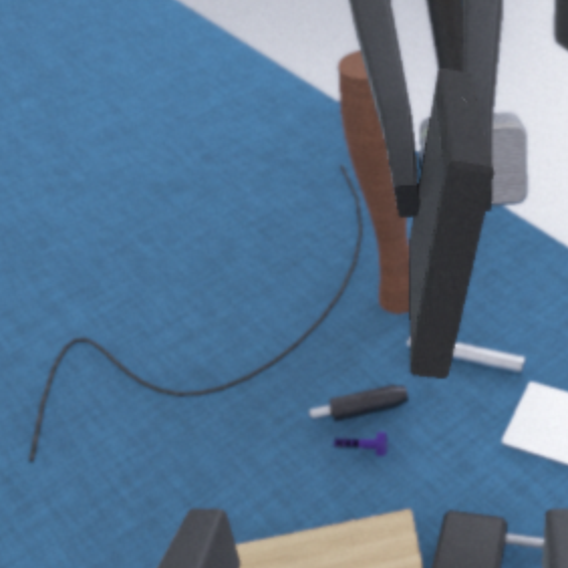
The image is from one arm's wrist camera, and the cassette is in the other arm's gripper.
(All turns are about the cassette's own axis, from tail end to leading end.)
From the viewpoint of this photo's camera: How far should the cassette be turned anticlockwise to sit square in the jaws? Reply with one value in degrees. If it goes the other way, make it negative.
14.2
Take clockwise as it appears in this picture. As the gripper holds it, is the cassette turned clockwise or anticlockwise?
clockwise
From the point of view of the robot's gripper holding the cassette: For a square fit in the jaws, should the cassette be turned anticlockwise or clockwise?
clockwise
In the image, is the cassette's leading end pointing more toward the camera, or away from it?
toward
